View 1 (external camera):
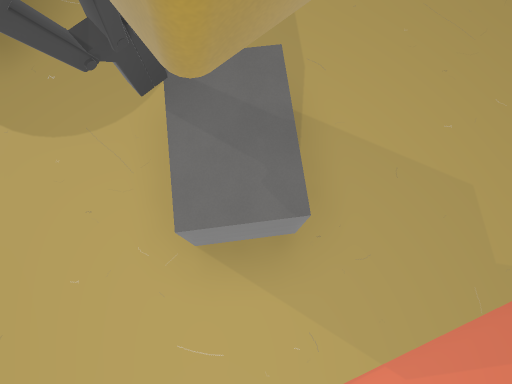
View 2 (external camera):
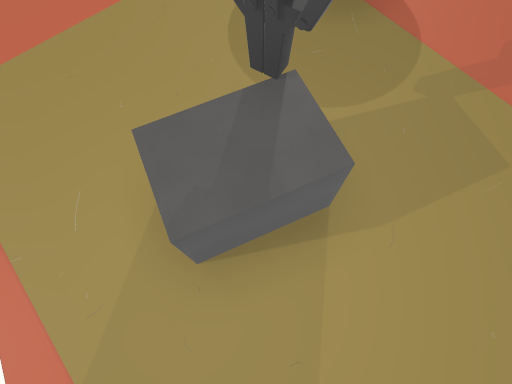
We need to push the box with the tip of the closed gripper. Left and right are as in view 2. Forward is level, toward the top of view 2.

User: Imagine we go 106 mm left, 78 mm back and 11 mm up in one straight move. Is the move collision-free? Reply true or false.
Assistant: true
